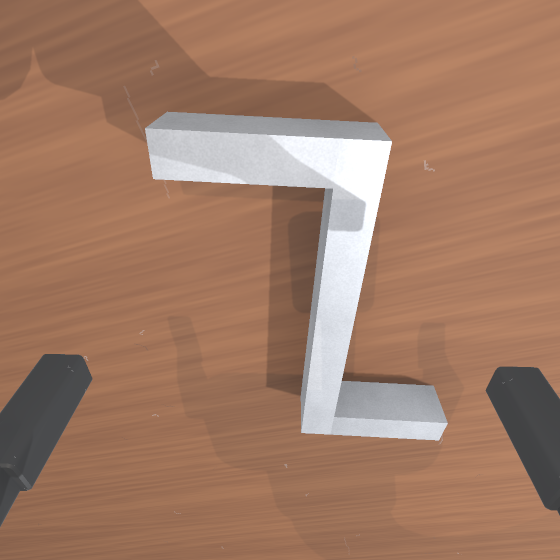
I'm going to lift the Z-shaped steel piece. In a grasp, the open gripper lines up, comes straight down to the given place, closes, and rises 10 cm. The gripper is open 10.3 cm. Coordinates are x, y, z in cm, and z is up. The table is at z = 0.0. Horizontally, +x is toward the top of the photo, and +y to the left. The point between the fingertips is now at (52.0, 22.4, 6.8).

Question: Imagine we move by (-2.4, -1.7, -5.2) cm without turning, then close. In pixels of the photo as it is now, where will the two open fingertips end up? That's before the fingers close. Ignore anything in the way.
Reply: (205, 312) and (459, 318)

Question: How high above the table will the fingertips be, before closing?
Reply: 1.7 cm

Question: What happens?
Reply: It's held firmly, and lifts cleanly.

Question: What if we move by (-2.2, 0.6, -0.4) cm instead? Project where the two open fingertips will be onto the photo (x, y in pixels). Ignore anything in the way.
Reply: (98, 404) and (440, 415)

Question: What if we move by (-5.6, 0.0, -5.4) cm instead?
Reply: (176, 359) and (400, 365)
